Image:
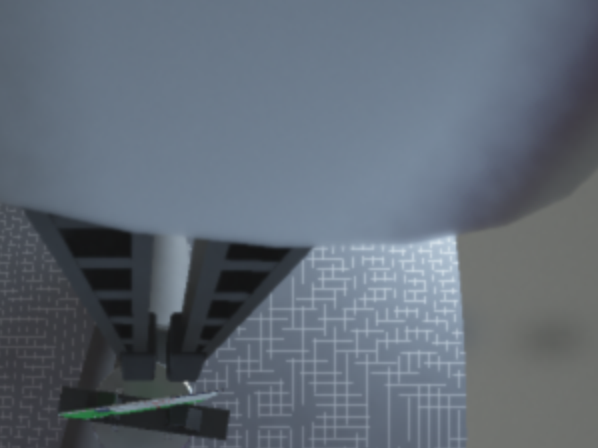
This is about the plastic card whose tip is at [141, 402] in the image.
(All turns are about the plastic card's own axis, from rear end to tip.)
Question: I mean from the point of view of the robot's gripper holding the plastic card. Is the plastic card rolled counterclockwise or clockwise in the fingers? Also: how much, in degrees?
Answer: 16.8° clockwise
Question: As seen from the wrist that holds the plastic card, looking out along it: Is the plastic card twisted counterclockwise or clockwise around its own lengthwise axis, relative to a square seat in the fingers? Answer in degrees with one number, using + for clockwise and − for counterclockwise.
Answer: 16.8
